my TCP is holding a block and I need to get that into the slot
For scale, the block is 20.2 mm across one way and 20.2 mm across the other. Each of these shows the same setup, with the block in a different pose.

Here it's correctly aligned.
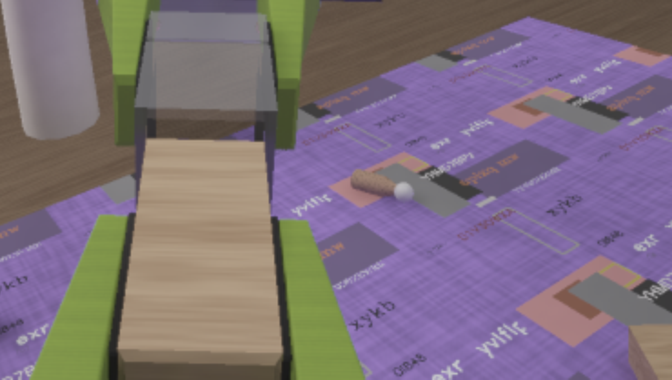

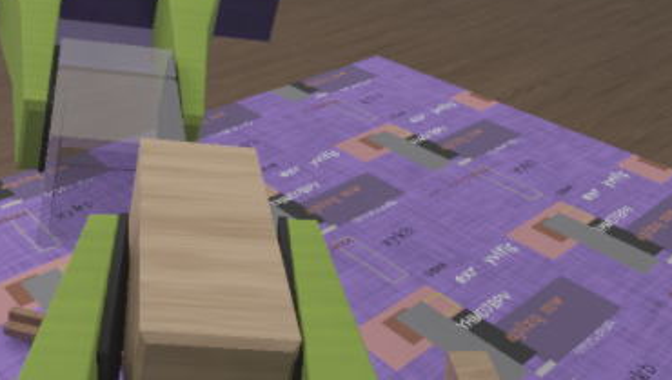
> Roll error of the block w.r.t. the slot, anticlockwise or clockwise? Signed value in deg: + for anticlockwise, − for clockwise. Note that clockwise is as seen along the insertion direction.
1
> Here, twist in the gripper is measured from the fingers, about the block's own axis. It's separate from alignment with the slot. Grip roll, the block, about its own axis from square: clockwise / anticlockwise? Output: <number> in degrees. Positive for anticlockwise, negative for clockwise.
-7
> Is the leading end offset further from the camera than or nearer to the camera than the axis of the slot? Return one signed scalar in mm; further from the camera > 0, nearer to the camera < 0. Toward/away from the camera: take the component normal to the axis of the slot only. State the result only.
-7.6
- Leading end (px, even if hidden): [190, 189]

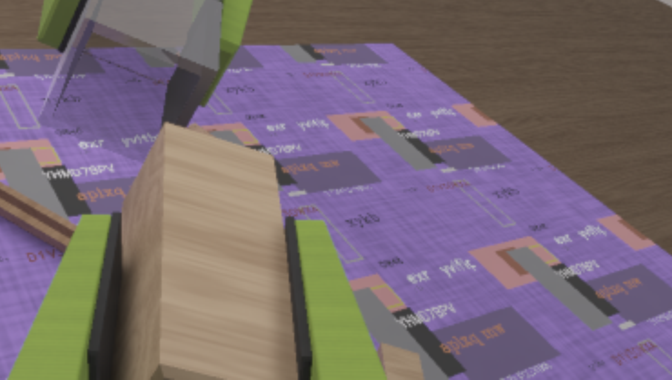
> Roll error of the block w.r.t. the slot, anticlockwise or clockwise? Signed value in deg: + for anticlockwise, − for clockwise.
1
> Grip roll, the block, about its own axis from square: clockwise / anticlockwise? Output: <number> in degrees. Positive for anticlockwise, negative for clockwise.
-22
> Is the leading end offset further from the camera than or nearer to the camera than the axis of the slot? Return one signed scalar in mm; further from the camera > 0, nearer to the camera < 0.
8.0
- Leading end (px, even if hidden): [196, 175]

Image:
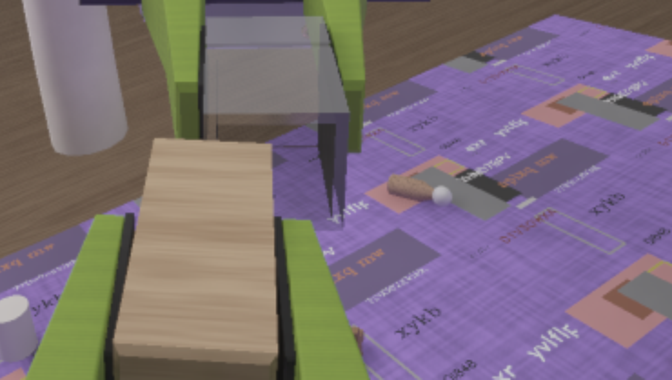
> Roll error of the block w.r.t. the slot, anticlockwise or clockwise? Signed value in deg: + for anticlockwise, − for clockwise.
-2
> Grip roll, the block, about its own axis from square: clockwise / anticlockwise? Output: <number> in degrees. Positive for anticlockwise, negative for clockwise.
0
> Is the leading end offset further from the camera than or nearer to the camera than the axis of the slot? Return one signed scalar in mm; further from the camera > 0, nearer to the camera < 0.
0.5
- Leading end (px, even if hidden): [211, 185]

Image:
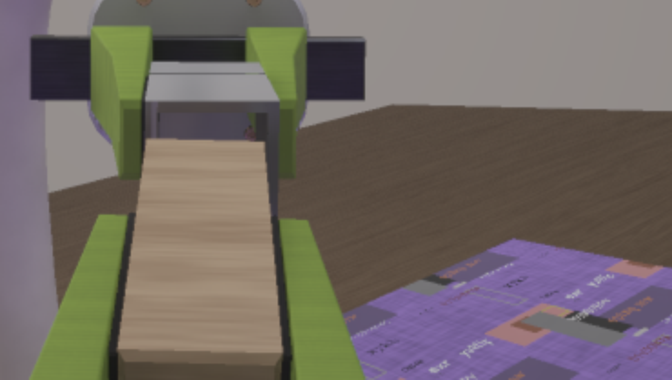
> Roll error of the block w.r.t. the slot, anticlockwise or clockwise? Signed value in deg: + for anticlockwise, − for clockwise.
0
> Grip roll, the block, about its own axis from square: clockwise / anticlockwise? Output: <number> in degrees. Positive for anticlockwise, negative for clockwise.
0
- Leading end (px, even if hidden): [204, 184]

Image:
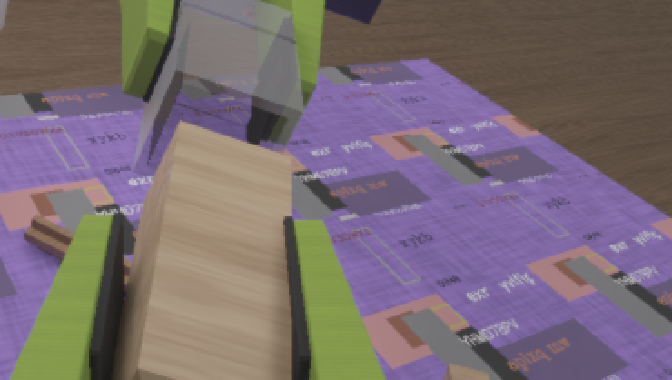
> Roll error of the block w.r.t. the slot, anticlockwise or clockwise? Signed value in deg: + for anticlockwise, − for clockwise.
0
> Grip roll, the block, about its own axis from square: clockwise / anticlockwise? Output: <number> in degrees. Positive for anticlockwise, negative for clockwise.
-18
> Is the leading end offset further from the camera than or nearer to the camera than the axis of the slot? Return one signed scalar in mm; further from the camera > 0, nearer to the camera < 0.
-2.1
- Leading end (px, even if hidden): [216, 173]

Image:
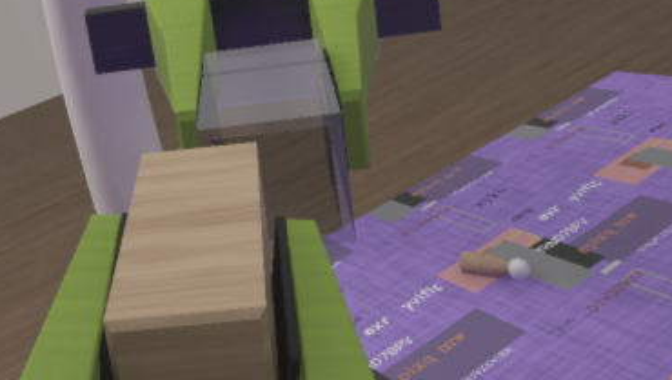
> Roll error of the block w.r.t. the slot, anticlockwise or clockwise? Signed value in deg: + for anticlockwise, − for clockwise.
-1
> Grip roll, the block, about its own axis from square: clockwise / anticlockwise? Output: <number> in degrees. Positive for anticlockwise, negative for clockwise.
9
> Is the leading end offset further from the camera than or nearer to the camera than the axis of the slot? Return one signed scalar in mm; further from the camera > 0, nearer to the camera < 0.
1.7
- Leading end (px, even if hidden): [206, 197]

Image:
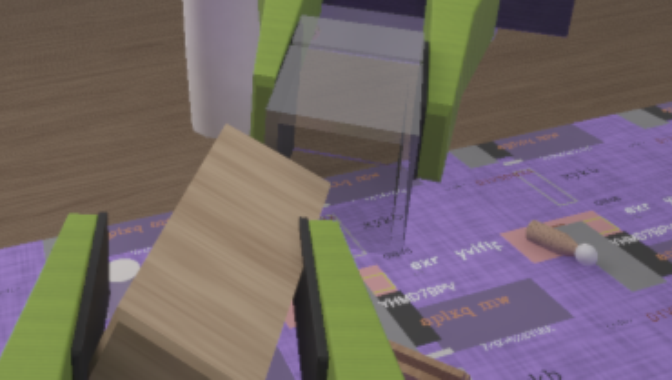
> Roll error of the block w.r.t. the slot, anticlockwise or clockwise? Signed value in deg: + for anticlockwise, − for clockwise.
-21
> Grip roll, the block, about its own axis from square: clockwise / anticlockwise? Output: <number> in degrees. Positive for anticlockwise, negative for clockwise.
-21
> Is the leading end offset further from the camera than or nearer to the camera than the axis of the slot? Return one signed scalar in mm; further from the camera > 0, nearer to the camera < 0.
5.4
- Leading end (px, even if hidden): [256, 190]
